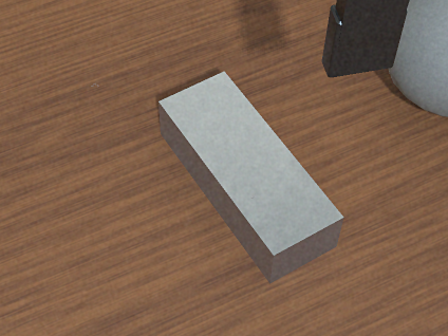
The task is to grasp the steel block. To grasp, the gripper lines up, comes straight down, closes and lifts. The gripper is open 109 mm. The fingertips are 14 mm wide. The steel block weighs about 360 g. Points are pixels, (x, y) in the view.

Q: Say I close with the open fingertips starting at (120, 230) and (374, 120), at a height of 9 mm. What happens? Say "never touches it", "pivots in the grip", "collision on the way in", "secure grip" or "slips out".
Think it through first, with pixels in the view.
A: Way in: clear.
The fingers overlap it by 11 mm from their tips.
Width at the pads: 29 mm
Once gripped, the pads press on it head-on.
Weight: about 360 g
Center of mass: (246, 172), 1 mm horizontally from the middle of where it's gripped
The pads can hold that.
Answer: secure grip
